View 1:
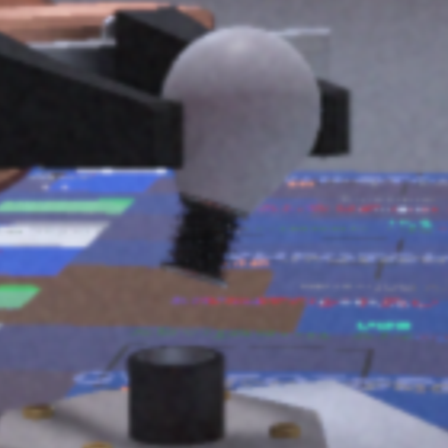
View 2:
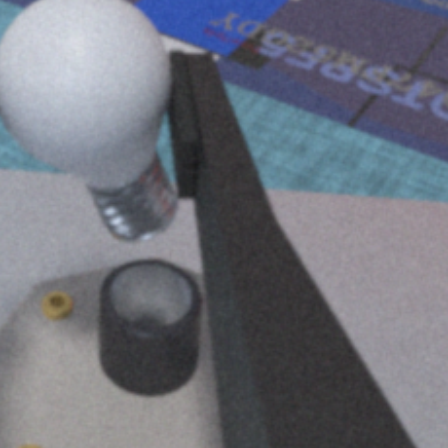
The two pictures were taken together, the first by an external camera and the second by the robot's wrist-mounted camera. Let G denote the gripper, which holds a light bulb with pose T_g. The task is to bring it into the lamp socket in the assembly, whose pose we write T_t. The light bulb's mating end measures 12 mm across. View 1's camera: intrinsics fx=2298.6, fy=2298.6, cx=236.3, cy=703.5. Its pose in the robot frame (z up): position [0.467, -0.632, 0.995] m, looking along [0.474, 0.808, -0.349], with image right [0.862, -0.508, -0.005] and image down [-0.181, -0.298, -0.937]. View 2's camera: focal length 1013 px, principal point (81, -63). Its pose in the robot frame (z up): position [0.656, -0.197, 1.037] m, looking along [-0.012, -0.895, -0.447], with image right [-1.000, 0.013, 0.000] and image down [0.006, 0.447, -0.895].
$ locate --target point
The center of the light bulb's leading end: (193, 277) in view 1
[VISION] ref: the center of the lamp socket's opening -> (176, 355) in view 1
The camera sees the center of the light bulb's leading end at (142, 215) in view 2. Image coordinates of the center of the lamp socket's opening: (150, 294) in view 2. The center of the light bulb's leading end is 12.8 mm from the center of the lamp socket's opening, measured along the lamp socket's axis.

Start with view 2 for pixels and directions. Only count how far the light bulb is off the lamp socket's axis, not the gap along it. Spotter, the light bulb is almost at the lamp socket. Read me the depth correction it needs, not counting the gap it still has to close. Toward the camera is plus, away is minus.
+3.3 mm

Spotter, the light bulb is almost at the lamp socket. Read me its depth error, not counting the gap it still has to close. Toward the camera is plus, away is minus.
-3.3 mm

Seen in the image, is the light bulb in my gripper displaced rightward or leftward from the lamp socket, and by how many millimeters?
Leftward, 1.7 mm

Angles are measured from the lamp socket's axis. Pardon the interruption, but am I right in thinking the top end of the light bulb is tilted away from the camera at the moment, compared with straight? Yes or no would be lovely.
No

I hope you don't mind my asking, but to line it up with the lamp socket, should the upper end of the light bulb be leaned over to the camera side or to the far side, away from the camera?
Far side

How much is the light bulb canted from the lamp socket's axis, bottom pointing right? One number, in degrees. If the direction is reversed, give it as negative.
+20

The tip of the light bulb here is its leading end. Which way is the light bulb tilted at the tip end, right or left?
Right

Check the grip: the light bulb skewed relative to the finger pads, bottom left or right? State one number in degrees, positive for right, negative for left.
+20
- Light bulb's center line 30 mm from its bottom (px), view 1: (246, 90)
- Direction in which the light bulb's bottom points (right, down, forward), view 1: [-0.28, 0.95, 0.15]
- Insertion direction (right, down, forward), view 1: [0.00, 0.94, 0.35]
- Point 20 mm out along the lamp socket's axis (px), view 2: (154, 193)
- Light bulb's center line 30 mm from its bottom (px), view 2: (73, 61)
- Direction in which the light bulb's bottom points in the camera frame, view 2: [0.34, 0.83, 0.44]
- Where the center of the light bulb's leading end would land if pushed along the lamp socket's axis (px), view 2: (140, 278)
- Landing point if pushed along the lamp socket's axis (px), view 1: (194, 358)

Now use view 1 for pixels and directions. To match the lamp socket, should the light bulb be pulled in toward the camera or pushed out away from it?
Pushed out

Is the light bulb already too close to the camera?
Yes
